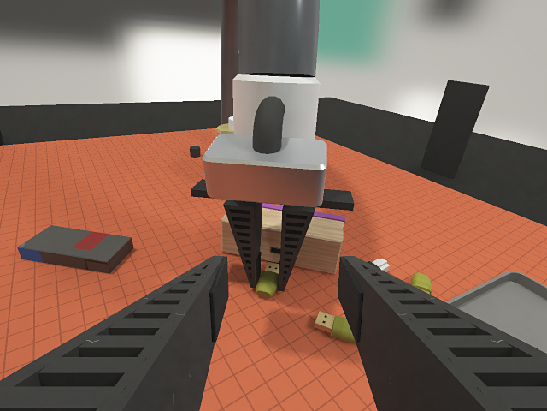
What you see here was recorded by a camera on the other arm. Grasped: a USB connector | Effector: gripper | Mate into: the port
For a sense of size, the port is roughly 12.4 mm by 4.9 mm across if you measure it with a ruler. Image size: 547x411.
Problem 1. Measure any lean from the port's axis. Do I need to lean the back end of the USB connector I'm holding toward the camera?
Yes.

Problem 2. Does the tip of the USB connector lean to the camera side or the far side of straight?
It leans to the camera side, by 8°.

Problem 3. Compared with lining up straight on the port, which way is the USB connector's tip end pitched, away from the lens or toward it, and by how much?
Toward the lens, 8°

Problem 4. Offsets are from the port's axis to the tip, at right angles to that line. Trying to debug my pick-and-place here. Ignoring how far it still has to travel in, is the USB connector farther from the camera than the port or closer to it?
Farther

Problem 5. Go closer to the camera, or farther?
Closer.
